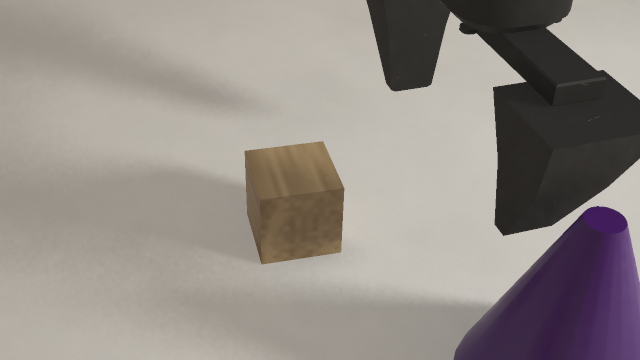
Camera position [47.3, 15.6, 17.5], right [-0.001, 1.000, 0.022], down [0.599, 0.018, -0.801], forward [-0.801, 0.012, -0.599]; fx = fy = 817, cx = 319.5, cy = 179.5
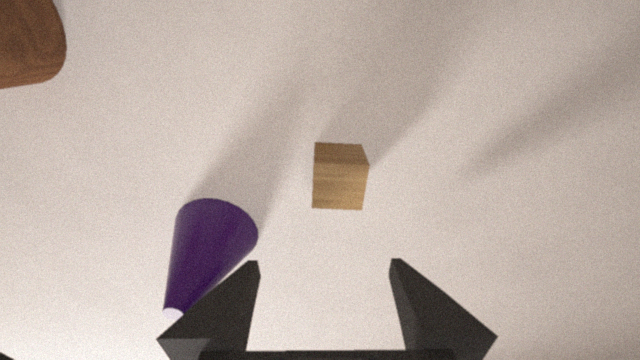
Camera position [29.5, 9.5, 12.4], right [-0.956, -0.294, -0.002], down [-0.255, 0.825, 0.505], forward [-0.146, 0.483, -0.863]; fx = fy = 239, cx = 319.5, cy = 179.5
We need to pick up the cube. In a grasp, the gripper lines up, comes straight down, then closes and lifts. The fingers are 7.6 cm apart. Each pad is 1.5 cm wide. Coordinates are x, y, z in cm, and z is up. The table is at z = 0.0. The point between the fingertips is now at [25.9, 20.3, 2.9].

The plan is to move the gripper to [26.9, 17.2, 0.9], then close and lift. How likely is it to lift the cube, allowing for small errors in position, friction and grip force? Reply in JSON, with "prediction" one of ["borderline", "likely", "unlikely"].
{"prediction": "borderline"}

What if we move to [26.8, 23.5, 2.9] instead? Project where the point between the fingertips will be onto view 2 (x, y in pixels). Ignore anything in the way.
[297, 296]
